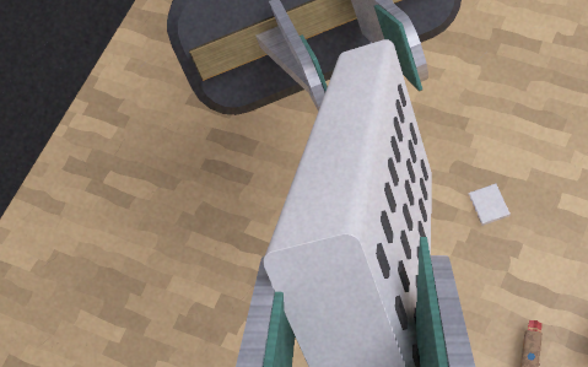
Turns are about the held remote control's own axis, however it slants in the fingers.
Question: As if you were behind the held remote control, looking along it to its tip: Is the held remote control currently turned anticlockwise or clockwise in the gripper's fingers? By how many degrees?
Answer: anticlockwise, 18°

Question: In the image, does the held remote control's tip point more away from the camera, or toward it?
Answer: away
